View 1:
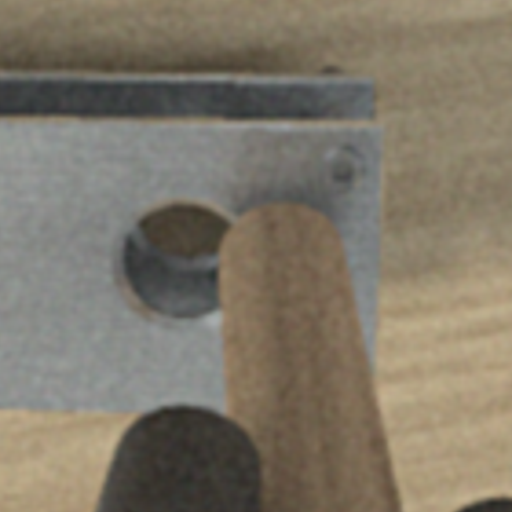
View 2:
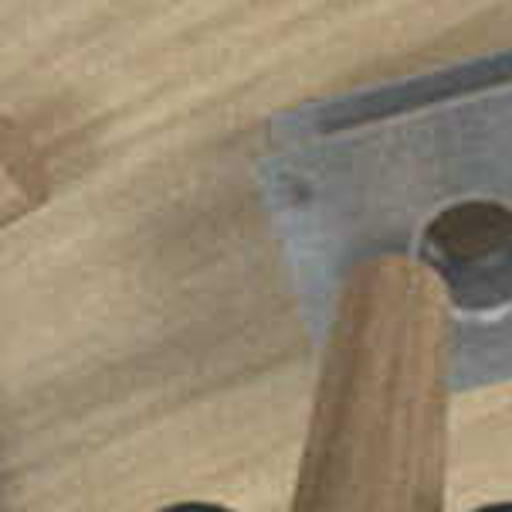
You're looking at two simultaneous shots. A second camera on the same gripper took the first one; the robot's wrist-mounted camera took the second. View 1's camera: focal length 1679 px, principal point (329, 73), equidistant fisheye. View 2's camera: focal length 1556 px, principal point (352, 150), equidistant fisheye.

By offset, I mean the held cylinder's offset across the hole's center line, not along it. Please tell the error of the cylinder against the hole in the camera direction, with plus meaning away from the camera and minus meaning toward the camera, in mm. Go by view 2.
+5 mm
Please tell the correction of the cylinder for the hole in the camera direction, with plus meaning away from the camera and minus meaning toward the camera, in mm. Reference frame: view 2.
-5 mm
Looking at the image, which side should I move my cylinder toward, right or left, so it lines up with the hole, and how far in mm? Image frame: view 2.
Right, 12 mm
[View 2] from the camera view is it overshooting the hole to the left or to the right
to the left
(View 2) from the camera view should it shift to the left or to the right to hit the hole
to the right
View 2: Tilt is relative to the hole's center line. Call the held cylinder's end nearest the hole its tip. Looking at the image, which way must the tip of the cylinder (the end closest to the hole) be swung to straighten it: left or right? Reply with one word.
left
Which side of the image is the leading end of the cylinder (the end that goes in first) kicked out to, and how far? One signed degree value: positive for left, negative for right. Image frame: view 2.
-2°
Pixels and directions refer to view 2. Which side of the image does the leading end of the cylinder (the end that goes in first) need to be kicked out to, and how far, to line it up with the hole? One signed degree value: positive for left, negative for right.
2°
